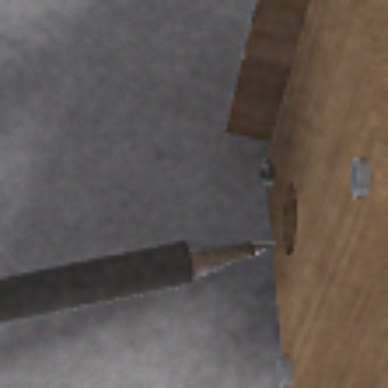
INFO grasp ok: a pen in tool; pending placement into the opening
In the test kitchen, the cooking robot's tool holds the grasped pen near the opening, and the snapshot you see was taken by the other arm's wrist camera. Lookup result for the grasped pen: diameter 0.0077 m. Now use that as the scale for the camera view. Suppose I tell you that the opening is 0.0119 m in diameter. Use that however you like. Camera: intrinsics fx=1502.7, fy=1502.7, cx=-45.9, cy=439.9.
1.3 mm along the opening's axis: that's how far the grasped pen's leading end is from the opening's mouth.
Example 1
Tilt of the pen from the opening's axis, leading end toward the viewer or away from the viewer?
Away

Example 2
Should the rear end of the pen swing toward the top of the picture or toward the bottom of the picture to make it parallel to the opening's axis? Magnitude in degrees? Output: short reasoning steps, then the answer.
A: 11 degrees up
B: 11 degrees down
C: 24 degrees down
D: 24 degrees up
Leading end at (275, 244)
30 mm back along its center line: (103, 279)
If it were straight, that would be at (97, 245)
The difference has a component of 33.3 px toward the bottom of the picture
At about 5.95 px/mm, that's 33.3 / 5.95 = 5.6 mm
Its rear end leans asin(5.6 / 30) = 11° that way, so its leading end points toward the top of the picture
Final answer: A

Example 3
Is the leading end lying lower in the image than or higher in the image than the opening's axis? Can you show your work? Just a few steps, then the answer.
Leading end at (275, 244), opening at (289, 219)
Gap along the axis ≈ 1.3 mm
Pushed straight in, it lands at (282, 244)
Its miss has a component of 24.5 px toward the bottom of the picture
Scale that way ≈ 6.03 px/mm
Offset = 24.5 / 6.03 = 4.1 mm
Final answer: Lower
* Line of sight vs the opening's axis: 79 degrees
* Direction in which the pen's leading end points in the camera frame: [0.98, -0.21, 0.07]
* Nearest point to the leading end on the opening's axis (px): (282, 219)
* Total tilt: 13 degrees
